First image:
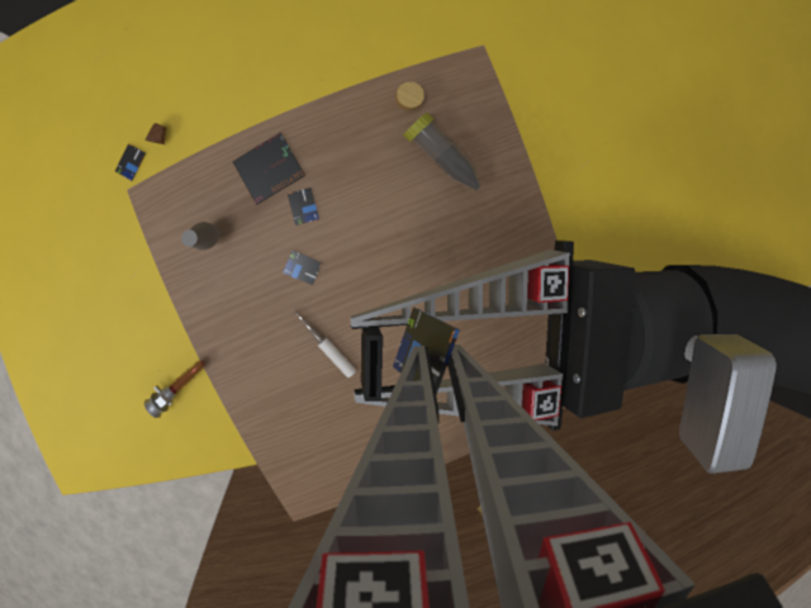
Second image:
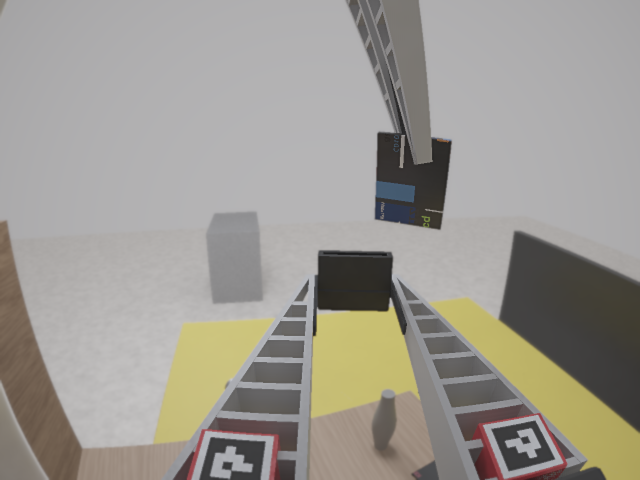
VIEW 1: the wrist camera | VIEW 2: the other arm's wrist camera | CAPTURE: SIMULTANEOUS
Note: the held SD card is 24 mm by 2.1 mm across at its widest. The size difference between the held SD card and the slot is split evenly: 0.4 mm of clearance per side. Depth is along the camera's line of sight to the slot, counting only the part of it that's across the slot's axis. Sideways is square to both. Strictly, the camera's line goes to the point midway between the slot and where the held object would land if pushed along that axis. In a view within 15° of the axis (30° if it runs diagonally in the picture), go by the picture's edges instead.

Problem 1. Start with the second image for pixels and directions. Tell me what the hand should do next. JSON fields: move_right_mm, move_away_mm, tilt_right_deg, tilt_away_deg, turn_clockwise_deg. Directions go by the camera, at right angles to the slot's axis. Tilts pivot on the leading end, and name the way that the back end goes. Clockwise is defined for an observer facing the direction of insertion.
{"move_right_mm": -18.7, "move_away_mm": 7.9, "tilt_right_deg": 0, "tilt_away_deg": 14, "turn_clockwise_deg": -18}
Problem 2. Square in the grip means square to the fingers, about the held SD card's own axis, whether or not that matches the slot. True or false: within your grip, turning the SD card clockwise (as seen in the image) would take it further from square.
True
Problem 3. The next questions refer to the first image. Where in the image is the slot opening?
(373, 369)
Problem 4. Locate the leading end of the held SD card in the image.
(404, 337)
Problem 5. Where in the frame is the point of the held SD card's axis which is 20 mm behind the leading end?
(428, 353)
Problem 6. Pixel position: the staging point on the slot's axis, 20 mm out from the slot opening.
(378, 386)
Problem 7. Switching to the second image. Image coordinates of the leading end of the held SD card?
(407, 223)
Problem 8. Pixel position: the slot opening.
(355, 253)
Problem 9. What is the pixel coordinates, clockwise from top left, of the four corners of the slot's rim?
(323, 251), (386, 253), (387, 255), (323, 254)
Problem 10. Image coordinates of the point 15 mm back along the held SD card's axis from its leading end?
(411, 184)
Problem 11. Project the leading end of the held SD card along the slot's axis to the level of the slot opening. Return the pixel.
(404, 263)
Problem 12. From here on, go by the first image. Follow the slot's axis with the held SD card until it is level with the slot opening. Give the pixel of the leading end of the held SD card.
(398, 328)
